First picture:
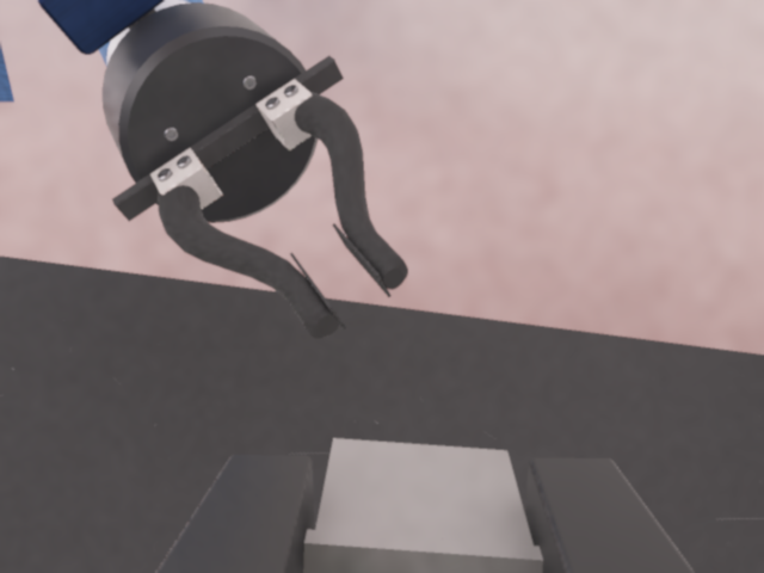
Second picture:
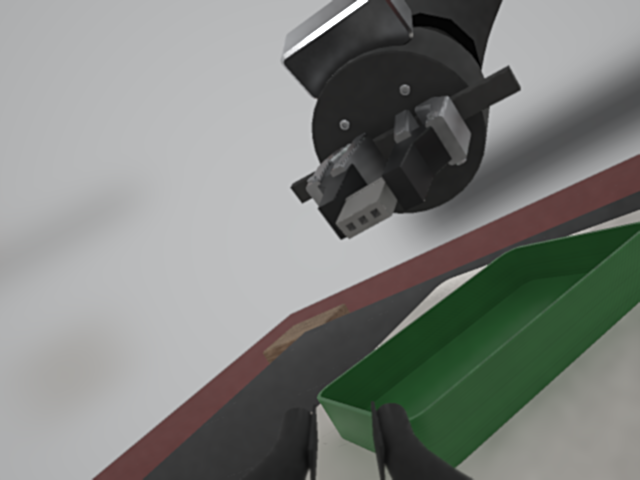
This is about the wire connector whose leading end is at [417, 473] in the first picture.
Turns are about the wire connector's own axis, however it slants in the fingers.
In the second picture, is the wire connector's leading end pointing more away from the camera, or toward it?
toward

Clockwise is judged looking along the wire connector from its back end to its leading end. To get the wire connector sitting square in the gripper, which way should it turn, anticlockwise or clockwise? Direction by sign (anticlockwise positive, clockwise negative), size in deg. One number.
4.0
